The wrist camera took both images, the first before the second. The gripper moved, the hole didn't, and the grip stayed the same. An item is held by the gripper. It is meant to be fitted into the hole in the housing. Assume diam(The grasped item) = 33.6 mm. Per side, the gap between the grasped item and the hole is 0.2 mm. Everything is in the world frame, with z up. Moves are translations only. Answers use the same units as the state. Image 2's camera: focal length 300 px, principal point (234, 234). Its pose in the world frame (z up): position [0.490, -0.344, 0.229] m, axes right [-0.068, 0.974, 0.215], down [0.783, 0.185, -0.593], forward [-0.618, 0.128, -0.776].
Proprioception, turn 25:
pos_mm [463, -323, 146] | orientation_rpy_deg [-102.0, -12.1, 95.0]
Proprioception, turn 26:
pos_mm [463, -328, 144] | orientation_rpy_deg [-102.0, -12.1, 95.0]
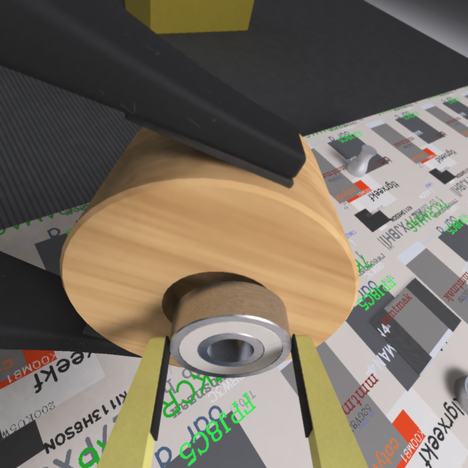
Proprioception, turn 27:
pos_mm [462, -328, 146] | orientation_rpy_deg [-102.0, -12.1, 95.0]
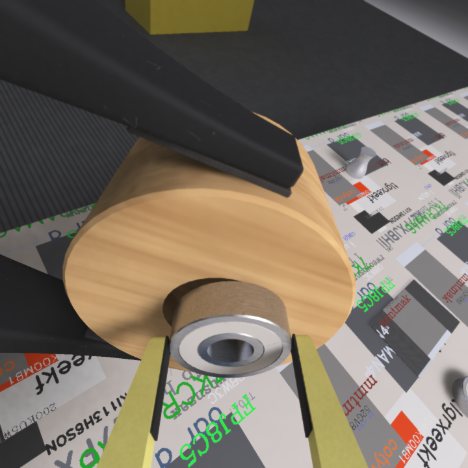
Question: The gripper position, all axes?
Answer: [462, -328, 146]
